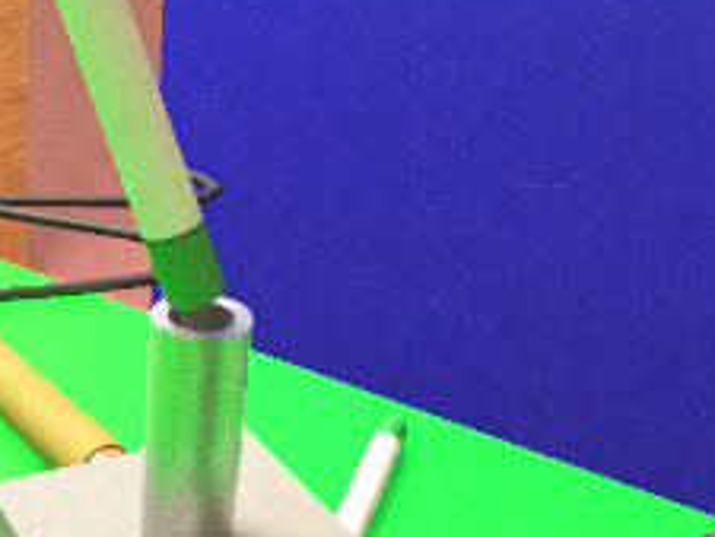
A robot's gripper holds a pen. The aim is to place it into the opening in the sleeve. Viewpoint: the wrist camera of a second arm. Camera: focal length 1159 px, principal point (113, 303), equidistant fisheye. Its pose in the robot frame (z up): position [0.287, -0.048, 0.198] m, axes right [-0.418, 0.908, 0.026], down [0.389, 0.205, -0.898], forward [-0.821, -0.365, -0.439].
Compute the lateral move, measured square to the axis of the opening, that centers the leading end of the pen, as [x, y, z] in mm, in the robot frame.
[0.1, 0.8, 0.0]
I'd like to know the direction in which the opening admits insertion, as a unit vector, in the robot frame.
[0.00, 0.00, -1.00]
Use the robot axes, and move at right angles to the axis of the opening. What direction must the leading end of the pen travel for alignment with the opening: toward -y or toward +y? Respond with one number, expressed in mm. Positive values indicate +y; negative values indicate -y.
0.8
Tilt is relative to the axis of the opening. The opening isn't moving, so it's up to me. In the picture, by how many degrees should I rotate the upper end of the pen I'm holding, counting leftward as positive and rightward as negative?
-21°
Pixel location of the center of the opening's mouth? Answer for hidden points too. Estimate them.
(201, 316)
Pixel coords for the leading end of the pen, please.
(197, 299)
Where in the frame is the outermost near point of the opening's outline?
(200, 331)
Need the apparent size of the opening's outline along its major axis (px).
68 px
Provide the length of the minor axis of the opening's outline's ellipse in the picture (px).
30 px
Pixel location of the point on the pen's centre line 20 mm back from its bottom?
(156, 181)
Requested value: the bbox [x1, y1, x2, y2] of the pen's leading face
[174, 288, 221, 311]
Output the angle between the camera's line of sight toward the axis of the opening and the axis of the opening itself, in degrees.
64 degrees
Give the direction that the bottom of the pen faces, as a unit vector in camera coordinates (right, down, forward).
[0.33, 0.88, 0.34]
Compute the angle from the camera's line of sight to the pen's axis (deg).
69 degrees
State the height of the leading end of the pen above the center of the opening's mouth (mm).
2.6 mm
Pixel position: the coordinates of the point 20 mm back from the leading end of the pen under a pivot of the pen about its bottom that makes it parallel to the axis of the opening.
(205, 177)
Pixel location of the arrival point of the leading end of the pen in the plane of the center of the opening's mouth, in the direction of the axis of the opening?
(196, 314)
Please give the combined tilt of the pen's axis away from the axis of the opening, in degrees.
21 degrees
